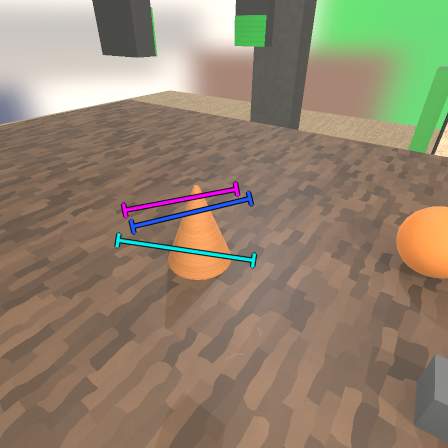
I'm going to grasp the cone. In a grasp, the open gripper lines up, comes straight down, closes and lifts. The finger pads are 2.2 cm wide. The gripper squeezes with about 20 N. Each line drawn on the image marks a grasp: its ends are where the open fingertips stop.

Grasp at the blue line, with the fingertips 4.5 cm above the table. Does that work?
Yes.
